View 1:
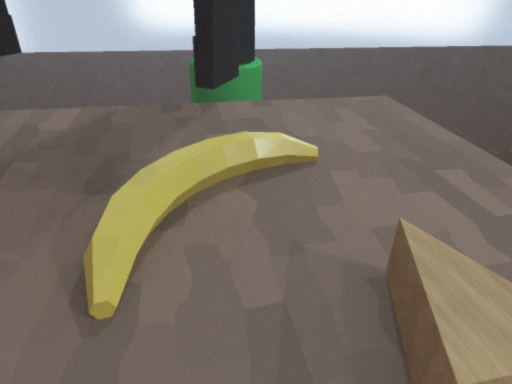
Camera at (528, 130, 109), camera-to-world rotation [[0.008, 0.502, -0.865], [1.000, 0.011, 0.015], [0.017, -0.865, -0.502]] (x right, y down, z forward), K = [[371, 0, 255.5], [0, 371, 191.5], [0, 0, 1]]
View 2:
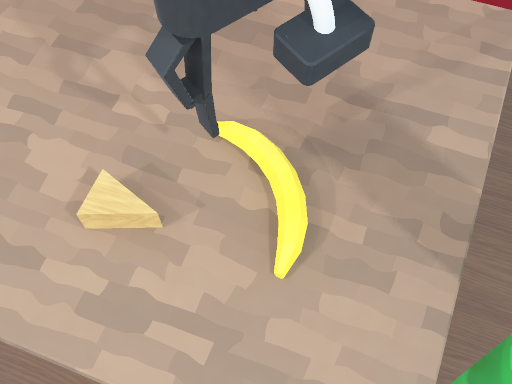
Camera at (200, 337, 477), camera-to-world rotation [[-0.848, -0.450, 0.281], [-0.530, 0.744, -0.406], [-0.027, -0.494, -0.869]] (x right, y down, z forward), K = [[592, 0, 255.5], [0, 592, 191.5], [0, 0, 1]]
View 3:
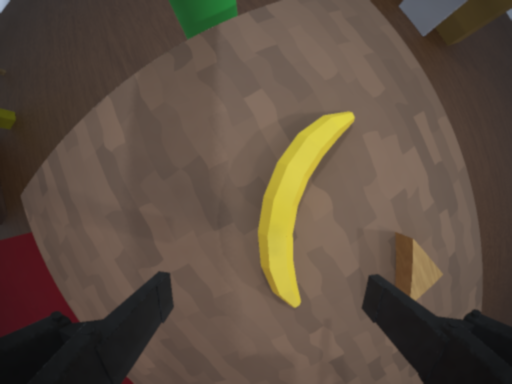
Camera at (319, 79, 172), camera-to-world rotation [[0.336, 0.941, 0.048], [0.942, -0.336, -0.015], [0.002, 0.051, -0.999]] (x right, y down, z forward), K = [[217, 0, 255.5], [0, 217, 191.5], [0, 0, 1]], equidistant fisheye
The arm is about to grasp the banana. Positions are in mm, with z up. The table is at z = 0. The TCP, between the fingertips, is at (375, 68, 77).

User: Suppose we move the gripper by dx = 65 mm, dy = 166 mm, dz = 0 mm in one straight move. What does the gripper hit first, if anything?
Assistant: Nothing
